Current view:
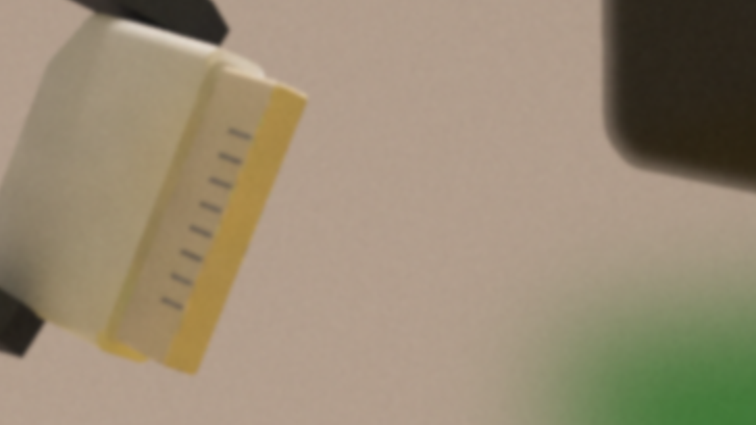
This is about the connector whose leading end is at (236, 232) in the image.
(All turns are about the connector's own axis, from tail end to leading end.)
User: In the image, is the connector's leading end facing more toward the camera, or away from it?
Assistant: toward
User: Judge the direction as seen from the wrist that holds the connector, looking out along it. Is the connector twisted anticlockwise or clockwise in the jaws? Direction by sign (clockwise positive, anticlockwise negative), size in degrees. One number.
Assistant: 14
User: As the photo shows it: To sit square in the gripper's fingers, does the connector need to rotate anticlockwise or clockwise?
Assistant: clockwise
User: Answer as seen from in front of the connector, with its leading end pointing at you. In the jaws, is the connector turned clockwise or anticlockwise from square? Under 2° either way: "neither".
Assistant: anticlockwise
